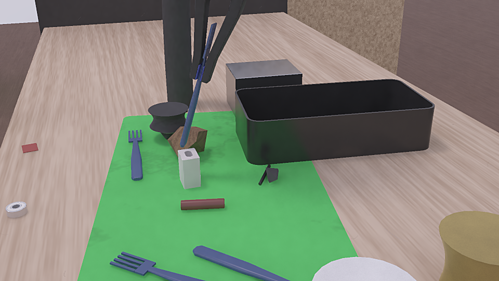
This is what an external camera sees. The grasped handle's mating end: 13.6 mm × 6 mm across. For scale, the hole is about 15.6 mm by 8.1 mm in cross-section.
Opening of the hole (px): [188, 153]
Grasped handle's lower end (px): [182, 146]
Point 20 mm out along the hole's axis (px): [187, 137]
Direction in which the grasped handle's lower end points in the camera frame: [-0.28, 0.89, 0.35]
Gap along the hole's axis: 0.9 mm
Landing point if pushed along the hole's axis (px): [182, 146]
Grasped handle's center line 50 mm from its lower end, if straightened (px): [179, 106]
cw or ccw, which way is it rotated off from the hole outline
cw
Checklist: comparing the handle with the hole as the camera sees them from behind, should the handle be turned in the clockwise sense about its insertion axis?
No
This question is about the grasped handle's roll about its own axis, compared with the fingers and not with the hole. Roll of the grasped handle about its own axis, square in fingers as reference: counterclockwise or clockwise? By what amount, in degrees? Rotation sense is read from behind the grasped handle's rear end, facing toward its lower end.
Hard to tell from this view: probably between 18° clockwise and 23° counterclockwise. I'd look again from closer, or from another side.
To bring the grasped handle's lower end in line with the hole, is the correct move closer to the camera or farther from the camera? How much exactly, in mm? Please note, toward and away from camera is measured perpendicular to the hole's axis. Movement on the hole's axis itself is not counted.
Can't tell exactly from this view: probably between 28.0 mm closer and 16.0 mm closer. A closer look or another angle would help.
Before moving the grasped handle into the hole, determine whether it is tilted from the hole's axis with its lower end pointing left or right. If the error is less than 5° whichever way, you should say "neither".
Left
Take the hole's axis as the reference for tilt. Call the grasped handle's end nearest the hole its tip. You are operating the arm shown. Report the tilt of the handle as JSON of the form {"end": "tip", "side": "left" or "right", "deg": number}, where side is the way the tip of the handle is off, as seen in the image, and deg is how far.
{"end": "tip", "side": "left", "deg": 17}
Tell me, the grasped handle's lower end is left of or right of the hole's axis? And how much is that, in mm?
Left, 6.2 mm
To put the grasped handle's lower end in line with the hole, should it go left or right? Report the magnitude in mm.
Right, 6.2 mm
